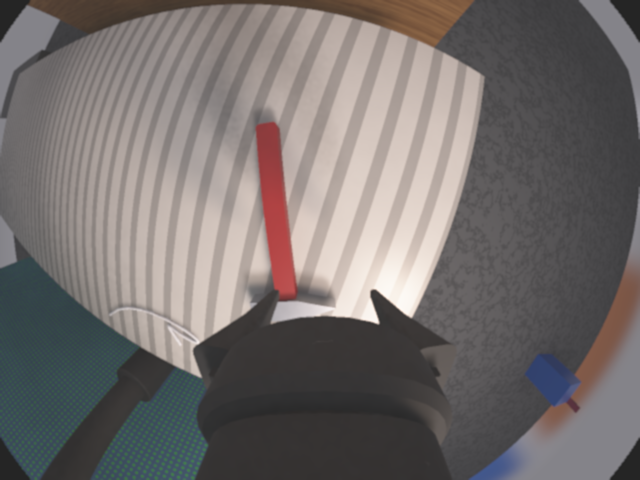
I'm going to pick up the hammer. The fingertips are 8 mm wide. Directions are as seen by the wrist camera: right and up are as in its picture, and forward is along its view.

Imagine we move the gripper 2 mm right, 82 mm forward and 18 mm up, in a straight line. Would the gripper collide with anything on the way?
Yes
